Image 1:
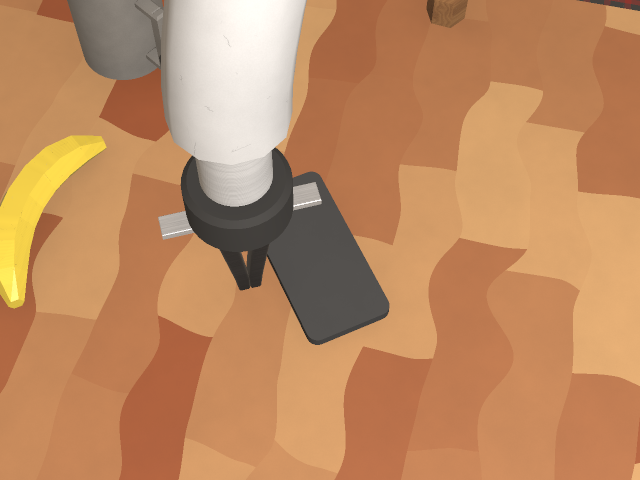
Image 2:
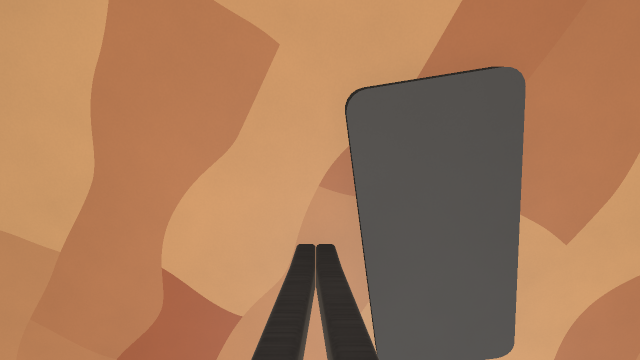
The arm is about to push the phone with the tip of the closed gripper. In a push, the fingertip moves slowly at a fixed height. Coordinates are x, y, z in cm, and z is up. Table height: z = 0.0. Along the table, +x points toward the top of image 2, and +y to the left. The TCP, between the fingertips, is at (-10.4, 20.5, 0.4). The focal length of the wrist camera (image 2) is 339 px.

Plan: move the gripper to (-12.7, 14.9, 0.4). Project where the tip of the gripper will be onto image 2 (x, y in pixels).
(429, 298)

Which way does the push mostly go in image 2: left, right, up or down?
right

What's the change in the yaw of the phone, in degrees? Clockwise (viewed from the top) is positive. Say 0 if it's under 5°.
-28

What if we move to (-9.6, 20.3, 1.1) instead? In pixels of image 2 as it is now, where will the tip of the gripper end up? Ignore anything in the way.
(320, 250)
